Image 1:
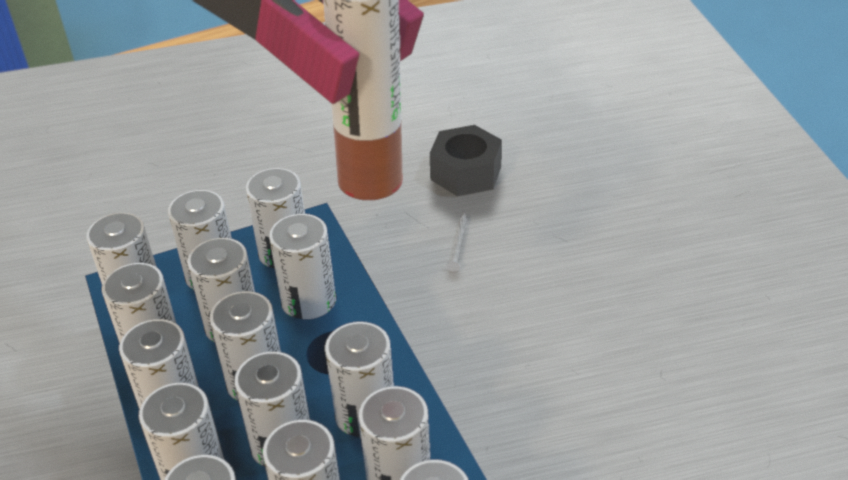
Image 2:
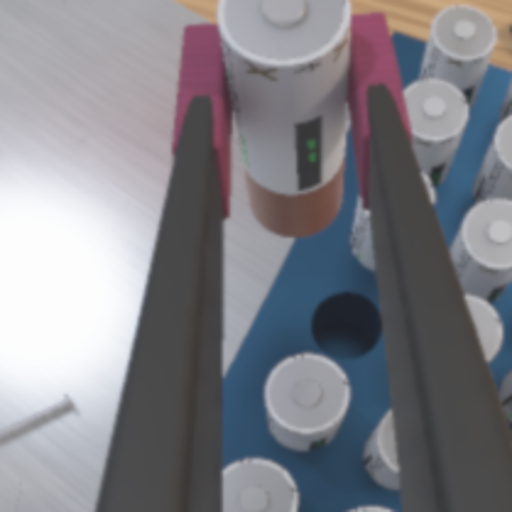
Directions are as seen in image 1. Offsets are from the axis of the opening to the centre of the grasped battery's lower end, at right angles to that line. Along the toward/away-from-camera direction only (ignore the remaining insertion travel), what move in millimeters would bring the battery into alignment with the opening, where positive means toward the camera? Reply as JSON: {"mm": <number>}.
{"mm": 3}
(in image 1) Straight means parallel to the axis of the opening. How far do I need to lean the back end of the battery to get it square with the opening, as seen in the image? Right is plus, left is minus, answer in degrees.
-2°
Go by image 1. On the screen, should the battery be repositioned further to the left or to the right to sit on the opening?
It should be repositioned further to the left.
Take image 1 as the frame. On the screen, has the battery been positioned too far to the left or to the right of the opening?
It has been positioned too far to the right.
